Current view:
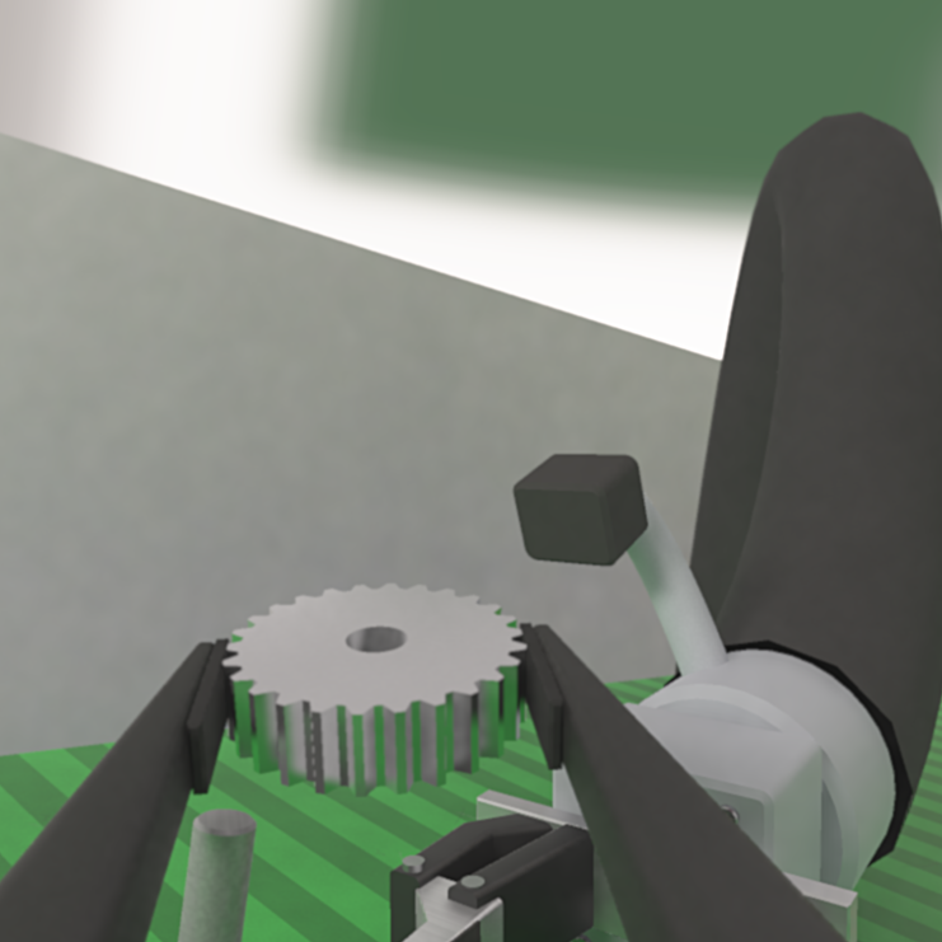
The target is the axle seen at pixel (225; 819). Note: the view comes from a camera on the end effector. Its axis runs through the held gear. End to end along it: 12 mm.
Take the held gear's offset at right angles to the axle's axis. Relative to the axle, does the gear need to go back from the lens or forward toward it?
Forward toward the lens, 14 mm.

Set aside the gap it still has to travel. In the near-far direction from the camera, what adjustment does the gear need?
Move it nearer the camera.

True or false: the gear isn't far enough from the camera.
False

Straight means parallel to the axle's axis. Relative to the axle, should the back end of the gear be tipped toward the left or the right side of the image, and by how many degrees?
Toward the right side, 9 degrees

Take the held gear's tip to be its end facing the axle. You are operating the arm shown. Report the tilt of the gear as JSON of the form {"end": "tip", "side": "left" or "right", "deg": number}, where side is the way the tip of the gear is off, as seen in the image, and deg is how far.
{"end": "tip", "side": "right", "deg": 9}

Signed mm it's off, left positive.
-20 mm

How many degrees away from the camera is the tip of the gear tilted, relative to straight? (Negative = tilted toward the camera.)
13°
